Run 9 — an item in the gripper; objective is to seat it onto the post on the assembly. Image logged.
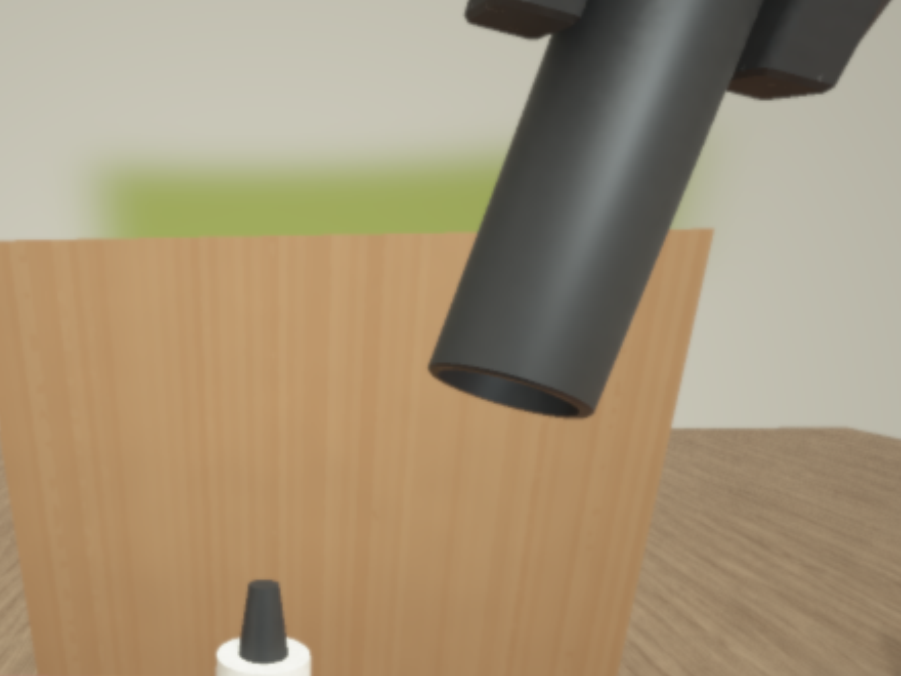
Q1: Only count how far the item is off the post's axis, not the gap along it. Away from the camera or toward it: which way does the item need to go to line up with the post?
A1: away

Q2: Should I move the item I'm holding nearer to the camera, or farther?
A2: I should move it farther.

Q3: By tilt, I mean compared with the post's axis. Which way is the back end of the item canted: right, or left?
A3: It's canted right.

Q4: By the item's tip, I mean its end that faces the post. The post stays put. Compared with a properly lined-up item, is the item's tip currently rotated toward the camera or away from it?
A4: The tip is rotated 4.4° toward the camera.

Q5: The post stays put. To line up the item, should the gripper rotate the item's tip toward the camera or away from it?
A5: Rotate the tip 4.4° away from the camera.

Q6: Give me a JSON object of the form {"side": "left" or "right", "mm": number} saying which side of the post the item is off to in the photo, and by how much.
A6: {"side": "right", "mm": 26}

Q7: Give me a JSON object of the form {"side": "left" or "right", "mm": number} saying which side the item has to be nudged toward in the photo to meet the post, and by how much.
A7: {"side": "left", "mm": 26}

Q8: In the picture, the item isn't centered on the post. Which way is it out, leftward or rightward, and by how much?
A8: Rightward, 26 mm
